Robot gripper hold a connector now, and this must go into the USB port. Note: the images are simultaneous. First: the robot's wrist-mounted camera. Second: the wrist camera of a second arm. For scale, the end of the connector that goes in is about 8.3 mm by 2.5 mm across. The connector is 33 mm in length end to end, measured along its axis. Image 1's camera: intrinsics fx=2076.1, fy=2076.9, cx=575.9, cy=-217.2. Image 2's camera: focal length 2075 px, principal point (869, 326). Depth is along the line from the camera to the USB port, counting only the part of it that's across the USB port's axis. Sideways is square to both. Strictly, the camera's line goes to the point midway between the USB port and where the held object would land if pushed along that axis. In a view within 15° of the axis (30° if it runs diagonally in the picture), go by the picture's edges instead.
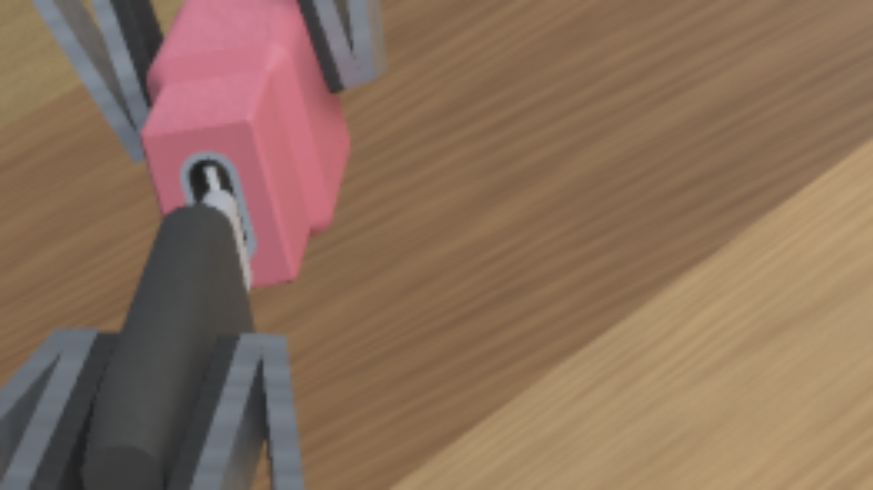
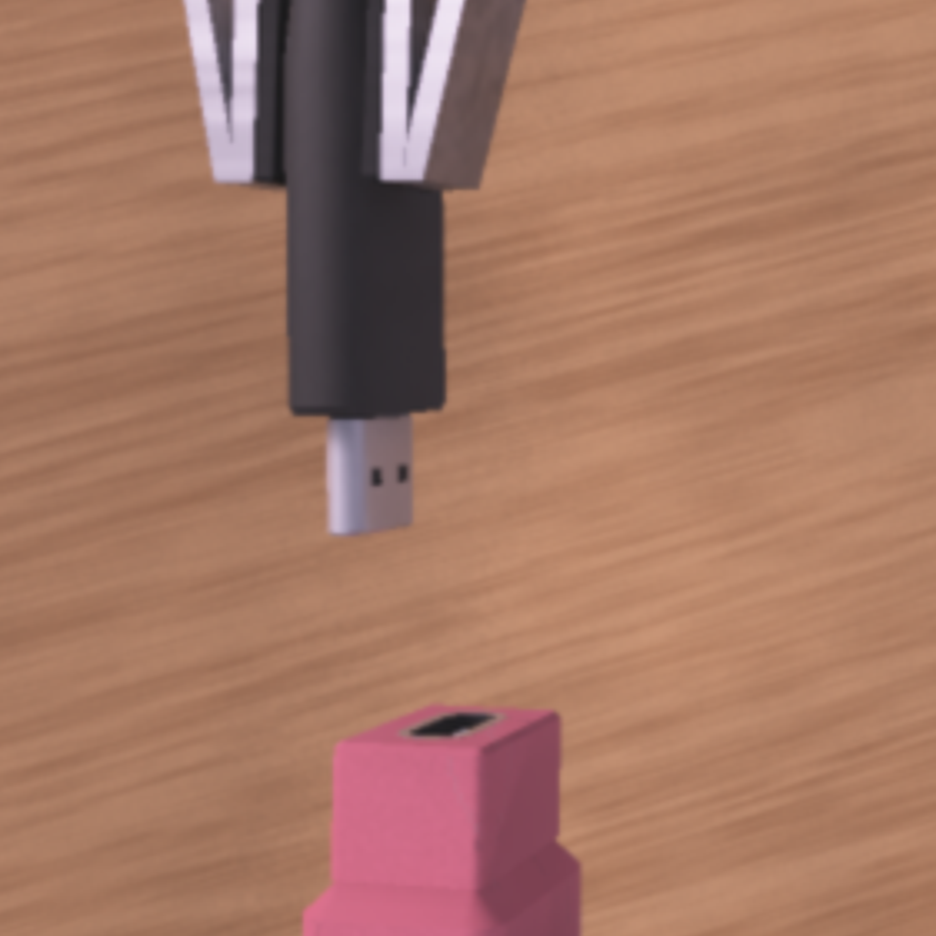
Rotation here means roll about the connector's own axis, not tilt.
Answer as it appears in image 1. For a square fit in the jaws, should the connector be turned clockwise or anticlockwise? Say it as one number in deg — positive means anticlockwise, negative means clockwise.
-9
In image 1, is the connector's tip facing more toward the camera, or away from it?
Away
